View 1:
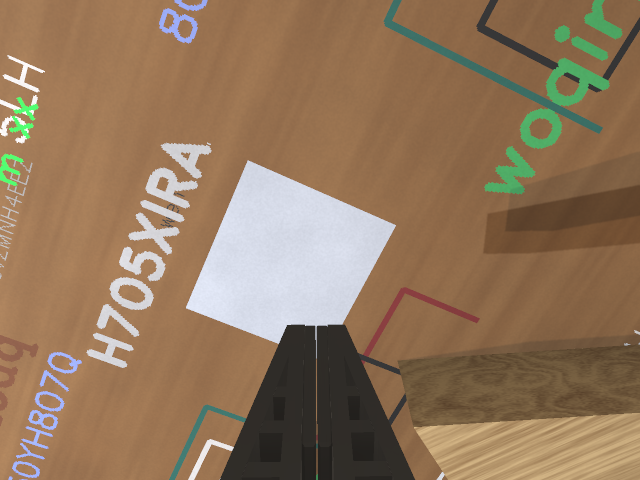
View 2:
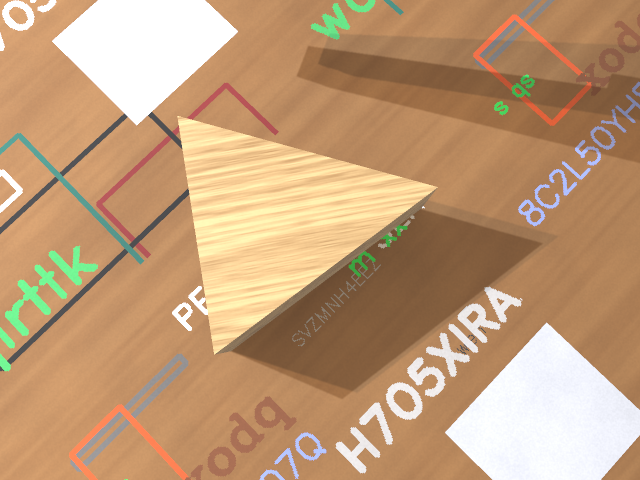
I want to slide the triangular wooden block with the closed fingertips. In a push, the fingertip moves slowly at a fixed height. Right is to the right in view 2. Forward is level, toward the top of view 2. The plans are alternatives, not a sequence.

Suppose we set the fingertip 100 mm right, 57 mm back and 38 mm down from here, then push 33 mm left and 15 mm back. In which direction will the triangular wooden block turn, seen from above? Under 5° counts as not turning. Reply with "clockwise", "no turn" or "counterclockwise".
clockwise

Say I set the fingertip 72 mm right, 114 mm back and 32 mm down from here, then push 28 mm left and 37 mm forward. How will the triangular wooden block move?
It slides along with almost no turn.

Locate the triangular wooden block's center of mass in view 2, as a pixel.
[280, 226]
